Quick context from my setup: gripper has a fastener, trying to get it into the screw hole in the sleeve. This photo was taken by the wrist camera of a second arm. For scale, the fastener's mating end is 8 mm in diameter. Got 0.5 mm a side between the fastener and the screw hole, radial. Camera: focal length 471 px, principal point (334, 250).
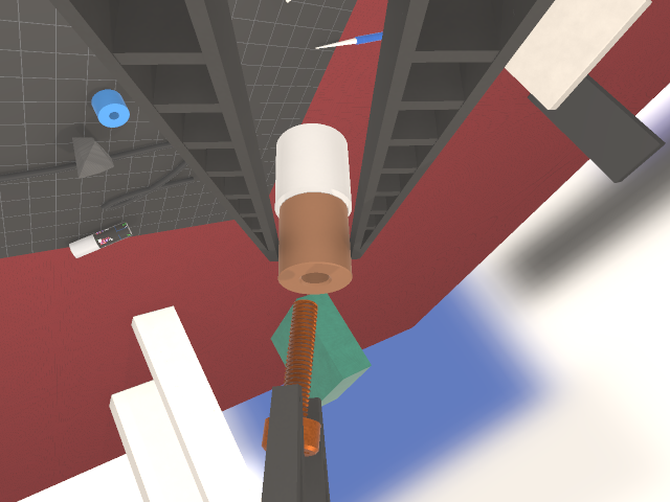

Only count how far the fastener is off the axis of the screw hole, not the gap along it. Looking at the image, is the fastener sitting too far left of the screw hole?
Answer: Yes
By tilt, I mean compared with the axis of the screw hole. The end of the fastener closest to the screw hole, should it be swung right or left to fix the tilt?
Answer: It should be swung left.
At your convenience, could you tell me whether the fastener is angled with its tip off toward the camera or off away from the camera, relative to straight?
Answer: Away
